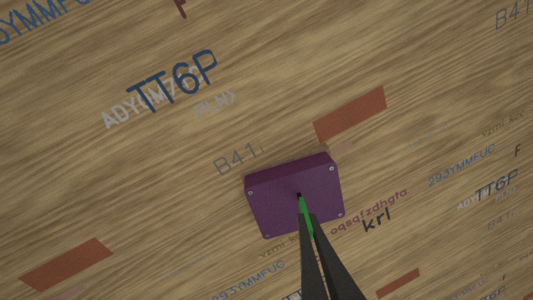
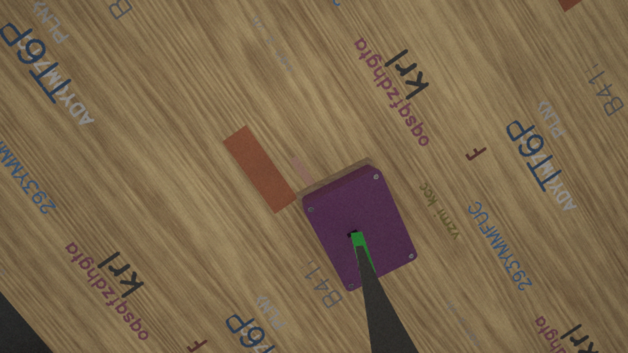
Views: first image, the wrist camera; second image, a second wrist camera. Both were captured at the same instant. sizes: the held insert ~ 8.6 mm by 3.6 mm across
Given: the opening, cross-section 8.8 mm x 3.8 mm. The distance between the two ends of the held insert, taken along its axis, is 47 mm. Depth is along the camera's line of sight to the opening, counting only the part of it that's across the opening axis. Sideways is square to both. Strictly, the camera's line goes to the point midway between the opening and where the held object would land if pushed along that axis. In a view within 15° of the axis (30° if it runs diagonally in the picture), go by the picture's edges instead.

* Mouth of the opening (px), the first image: (299, 196)
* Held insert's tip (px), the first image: (300, 201)
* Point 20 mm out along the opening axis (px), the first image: (304, 210)
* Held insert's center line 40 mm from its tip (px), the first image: (308, 229)
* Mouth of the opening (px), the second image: (352, 233)
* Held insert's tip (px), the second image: (356, 234)
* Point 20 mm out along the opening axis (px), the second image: (359, 245)
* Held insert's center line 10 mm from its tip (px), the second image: (358, 241)
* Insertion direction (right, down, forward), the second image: [-0.10, -0.20, 0.97]
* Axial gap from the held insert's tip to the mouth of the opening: 3.8 mm
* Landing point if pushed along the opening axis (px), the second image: (355, 232)
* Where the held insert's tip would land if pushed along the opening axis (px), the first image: (299, 198)
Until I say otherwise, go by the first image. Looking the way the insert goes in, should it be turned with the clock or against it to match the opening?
Against it
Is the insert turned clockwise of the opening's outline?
Yes.
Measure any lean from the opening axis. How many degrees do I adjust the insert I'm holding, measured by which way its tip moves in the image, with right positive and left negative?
-3°
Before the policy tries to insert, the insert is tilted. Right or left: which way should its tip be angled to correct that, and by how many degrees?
Left, 3 degrees
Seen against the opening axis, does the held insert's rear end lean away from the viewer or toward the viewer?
Toward
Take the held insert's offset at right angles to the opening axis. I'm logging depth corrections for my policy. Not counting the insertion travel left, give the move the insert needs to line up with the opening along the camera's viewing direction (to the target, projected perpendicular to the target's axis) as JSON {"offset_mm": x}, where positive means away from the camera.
{"offset_mm": -2.4}
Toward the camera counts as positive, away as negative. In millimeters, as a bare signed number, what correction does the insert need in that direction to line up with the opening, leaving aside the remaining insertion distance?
2.4
